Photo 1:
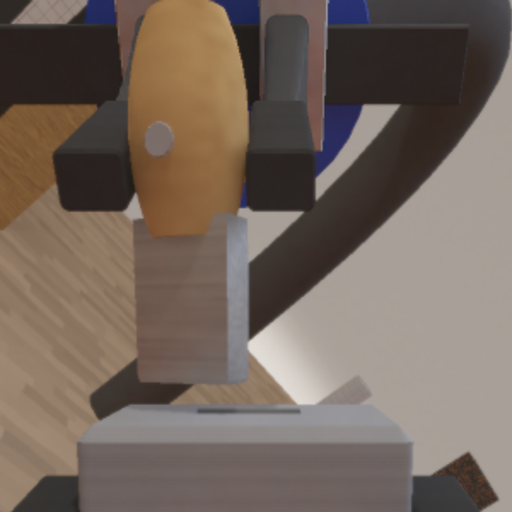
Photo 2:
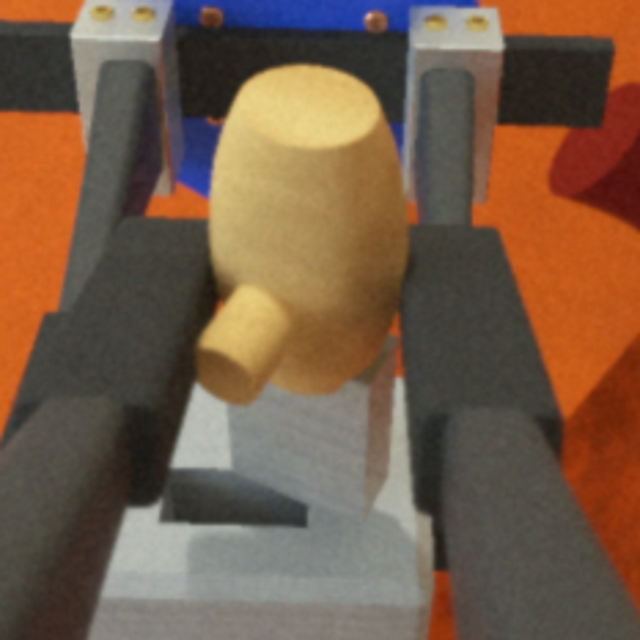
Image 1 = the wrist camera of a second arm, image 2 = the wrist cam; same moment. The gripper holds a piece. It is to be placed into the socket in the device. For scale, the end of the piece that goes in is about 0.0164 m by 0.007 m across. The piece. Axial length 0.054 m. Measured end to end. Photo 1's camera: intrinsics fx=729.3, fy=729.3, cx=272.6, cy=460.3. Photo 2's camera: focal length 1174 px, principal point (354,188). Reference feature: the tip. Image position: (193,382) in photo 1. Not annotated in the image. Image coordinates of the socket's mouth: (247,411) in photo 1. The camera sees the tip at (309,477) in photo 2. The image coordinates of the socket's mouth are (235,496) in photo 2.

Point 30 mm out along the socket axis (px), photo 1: (246,217)
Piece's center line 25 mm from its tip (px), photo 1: (190,219)
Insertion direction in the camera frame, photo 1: [0.00, 0.98, 0.18]
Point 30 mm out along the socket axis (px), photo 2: (222,327)
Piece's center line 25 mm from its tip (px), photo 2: (309,333)
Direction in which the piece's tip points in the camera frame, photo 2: [-0.02, 0.74, 0.67]
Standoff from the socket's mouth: 4.7 mm
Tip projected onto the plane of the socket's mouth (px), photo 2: (310,500)
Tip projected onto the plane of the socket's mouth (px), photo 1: (193,411)
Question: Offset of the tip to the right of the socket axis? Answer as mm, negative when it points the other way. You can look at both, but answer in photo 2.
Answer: 8.6
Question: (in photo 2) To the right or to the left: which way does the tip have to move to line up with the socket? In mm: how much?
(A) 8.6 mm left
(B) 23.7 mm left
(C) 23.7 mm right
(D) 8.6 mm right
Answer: A
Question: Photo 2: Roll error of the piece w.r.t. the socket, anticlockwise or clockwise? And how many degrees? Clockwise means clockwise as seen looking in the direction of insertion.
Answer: 24.4° clockwise
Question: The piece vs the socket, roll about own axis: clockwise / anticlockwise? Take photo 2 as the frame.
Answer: Clockwise
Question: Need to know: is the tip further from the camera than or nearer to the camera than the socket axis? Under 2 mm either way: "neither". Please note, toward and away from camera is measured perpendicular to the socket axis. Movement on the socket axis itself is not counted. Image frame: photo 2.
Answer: neither
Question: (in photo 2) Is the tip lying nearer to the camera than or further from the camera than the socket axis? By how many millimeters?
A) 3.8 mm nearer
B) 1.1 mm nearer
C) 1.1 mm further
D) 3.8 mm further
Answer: B
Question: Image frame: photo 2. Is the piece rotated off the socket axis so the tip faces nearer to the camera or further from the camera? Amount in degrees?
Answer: 0.0°
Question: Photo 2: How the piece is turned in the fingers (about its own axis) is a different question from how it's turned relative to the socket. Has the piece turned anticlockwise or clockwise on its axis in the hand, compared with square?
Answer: Clockwise
